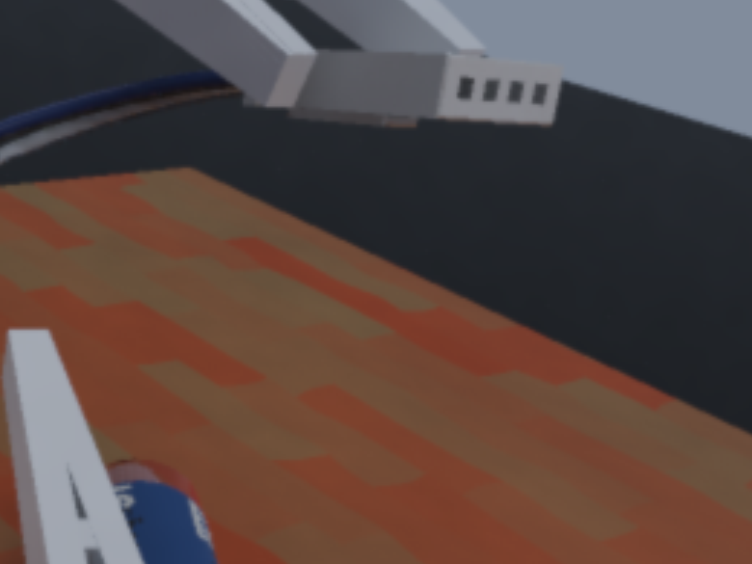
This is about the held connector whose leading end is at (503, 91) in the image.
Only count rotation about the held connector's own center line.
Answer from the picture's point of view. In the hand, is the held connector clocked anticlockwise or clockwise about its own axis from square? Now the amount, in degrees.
Clockwise, 5°

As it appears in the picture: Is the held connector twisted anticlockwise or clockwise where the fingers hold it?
Clockwise

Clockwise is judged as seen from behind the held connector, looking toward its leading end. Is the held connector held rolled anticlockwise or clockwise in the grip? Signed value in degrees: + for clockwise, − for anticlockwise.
-5

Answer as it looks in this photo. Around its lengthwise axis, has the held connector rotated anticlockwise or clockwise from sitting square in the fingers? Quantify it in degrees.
Clockwise, 5°
